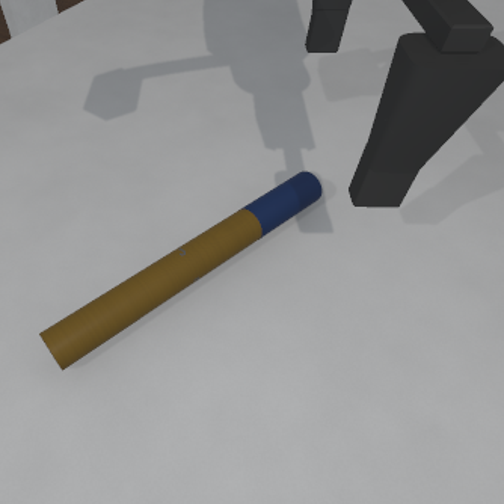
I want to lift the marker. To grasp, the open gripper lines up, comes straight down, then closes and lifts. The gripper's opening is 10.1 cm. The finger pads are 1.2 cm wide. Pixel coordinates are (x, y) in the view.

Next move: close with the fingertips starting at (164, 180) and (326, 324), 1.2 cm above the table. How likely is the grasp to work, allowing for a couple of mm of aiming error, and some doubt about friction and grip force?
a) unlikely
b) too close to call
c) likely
b
